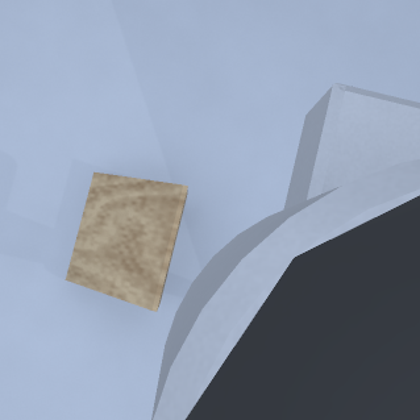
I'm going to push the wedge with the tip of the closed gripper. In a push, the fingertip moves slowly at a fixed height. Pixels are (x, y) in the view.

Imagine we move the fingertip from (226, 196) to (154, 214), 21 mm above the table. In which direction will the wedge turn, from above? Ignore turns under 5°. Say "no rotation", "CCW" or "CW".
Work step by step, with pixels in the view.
In the view, it goes mostly left.
The center of mass is at (138, 240).
The push's line passes above the center of mass.
Pushing left, above the center of mass, turns it counterclockwise.
Answer: CCW
